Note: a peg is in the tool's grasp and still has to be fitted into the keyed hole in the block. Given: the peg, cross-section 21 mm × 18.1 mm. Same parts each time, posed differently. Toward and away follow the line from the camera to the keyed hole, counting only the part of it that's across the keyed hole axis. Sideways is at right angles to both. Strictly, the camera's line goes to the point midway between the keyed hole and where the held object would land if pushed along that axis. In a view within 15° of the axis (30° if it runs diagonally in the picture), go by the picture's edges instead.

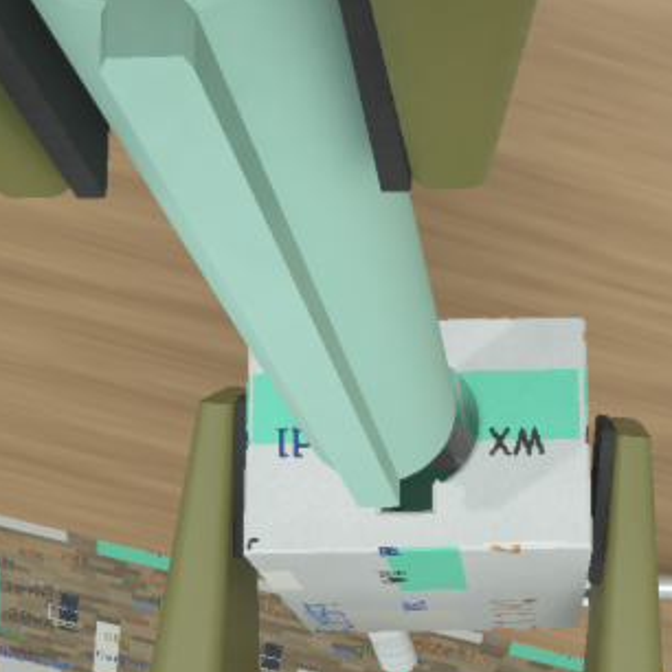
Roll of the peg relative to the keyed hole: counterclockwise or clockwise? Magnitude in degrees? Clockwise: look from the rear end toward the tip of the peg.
1° counterclockwise

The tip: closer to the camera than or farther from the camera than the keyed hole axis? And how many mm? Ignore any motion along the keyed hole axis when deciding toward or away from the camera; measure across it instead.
9.5 mm closer

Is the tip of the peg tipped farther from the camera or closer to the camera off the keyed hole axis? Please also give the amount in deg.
2° farther
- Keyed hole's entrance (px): [406, 420]

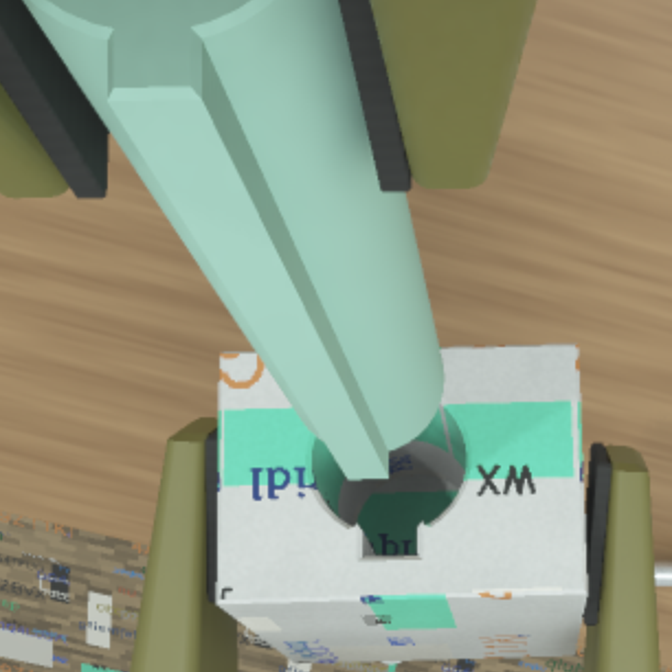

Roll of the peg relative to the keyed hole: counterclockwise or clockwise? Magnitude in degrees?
0°

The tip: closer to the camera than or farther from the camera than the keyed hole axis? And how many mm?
3.0 mm farther

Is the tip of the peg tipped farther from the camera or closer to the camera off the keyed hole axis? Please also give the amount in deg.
3° farther
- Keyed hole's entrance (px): [388, 458]

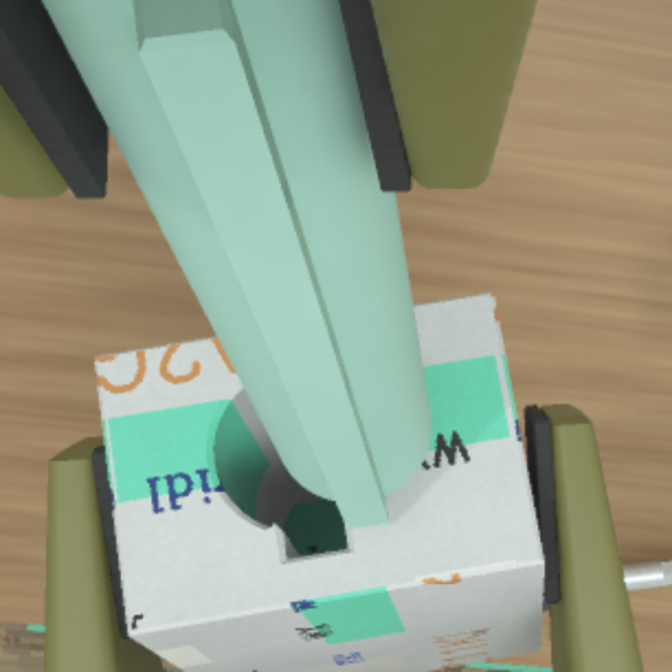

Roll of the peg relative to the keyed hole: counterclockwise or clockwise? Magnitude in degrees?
1° clockwise
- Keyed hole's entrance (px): [300, 445]

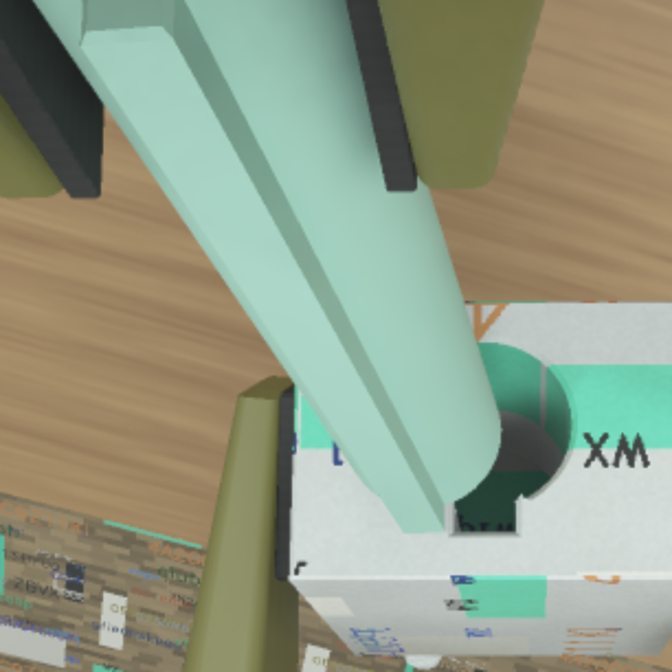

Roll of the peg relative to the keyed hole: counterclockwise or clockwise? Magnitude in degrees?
2° counterclockwise

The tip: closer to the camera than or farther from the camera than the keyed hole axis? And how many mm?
1.1 mm closer

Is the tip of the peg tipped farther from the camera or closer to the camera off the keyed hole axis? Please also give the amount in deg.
3° closer
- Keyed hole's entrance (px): [485, 422]

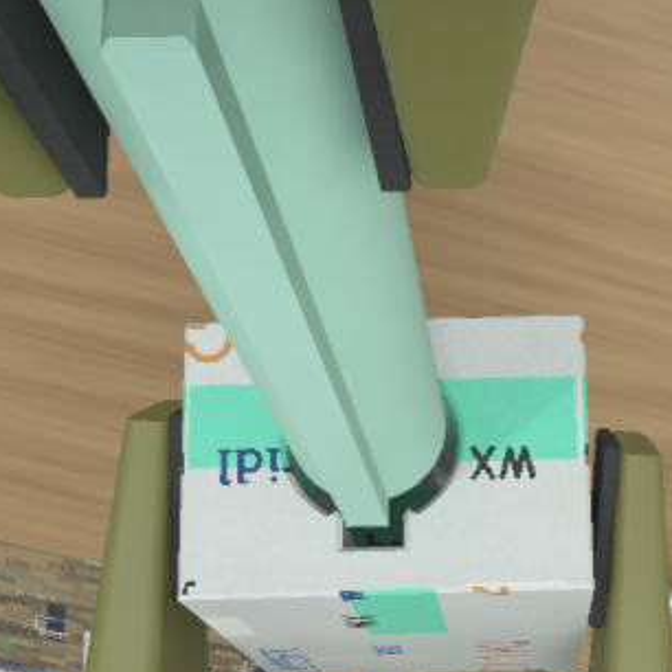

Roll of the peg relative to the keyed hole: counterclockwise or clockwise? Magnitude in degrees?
0°

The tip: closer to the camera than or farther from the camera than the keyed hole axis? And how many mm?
0.0 mm

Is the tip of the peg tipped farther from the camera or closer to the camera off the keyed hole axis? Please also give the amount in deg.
0°
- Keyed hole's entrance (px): [371, 438]

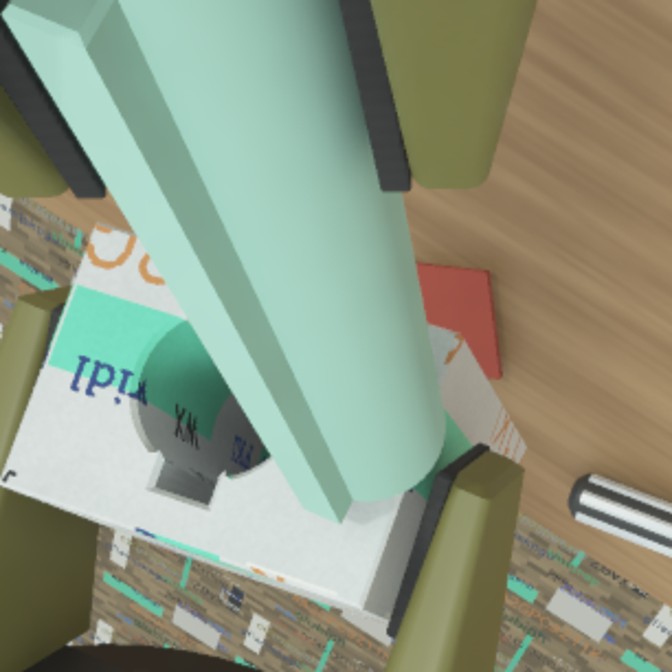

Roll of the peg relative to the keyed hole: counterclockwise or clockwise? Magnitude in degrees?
5° clockwise

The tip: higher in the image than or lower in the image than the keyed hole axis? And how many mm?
5.4 mm lower

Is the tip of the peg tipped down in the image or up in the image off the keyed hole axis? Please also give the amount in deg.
6° down
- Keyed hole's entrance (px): [217, 391]
